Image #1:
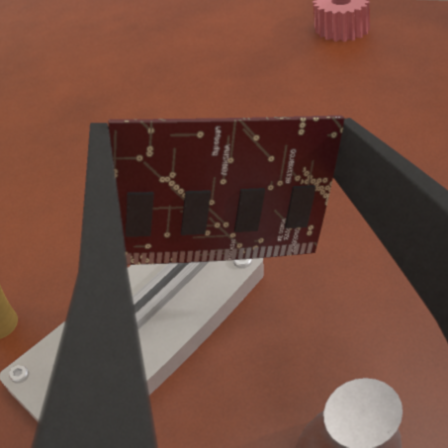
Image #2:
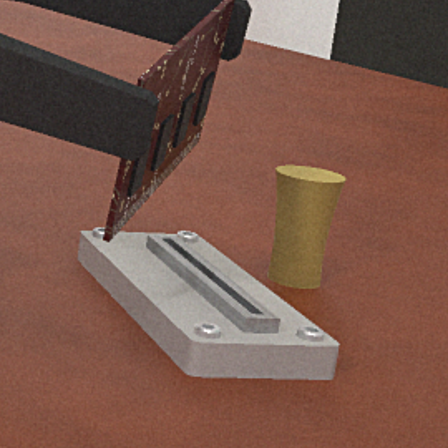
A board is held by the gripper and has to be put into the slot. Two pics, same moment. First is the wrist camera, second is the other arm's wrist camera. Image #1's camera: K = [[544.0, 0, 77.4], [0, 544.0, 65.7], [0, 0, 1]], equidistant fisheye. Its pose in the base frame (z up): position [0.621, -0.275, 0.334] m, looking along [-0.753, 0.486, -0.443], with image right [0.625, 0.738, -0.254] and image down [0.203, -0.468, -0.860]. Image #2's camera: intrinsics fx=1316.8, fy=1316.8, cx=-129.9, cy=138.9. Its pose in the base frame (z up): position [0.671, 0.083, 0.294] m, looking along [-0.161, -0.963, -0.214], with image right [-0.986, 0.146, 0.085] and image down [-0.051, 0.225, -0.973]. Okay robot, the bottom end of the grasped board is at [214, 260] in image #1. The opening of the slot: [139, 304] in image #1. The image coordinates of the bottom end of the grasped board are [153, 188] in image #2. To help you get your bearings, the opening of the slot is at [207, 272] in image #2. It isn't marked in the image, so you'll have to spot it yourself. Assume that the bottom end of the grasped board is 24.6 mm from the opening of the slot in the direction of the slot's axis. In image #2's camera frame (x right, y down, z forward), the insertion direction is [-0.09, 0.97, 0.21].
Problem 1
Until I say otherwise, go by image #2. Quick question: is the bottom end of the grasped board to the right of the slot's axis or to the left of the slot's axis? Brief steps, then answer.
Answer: Bottom at [153, 188], slot at [207, 272]
Gap along the axis ≈ 24.6 mm
Pushed straight in, it lands at [140, 286]
Its miss has a component of 64.9 px left
Scale that way ≈ 4.14 px/mm
Offset = 64.9 / 4.14 = 15.7 mm
Answer: Left

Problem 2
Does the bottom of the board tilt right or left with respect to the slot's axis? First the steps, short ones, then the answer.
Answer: Bottom at [153, 188]
30 mm back along its center line: [180, 76]
If it were straight, that would be at [170, 64]
The difference has a component of 12.3 px right
At about 4.45 px/mm, that's 12.3 / 4.45 = 2.8 mm
Its rear end leans asin(2.8 / 30) = 5° that way, so its bottom points left
Answer: Left

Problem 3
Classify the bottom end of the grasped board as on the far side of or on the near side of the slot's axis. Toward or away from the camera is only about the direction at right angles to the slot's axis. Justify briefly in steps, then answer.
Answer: Image #2: bottom at [153, 188], slot at [207, 272]
Image #1: bottom at [214, 260], slot at [139, 304]
Let g be the gap along the axis, d the offset away from image #2's camera, and s the offset to the right in image #2
s ≈ -15.7 mm
In image #2 it looks 17.8 mm out along the axis: 0.96 g + 0.28 d + 0.01 s = 17.8
In image #1 it looks 22.4 mm across the axis (right is positive): -0.99 d - 0.14 s = 22.4
Solving: g = 24.7 mm, d = -20.4 mm
Answer: Near side

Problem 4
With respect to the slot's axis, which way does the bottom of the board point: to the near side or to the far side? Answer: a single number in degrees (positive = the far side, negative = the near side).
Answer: 17

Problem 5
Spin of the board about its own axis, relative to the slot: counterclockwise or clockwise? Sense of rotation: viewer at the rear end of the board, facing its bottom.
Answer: Clockwise

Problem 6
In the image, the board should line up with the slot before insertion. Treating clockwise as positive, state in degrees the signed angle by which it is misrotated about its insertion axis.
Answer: +39°

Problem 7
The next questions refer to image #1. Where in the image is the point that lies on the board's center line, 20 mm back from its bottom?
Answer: [223, 196]

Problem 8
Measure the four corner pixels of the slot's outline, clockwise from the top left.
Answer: [64, 364], [198, 244], [204, 247], [70, 370]

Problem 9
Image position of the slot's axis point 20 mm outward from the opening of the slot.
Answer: [126, 264]

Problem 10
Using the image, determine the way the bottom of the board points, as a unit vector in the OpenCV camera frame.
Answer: [0.00, 0.95, 0.30]

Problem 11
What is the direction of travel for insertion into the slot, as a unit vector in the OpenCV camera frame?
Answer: [0.25, 0.86, 0.44]

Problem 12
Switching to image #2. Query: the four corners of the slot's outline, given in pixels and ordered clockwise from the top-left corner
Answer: [160, 237], [170, 238], [264, 314], [252, 313]

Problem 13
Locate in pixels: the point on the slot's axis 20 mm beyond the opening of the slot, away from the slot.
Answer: [219, 197]

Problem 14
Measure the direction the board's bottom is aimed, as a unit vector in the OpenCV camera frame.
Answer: [-0.09, 0.86, 0.50]

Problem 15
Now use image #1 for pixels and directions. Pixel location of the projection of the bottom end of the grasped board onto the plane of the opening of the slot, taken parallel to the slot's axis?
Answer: [221, 312]

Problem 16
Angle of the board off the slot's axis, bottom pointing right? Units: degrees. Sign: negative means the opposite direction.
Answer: -15

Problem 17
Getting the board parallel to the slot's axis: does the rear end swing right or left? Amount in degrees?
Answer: 15° left
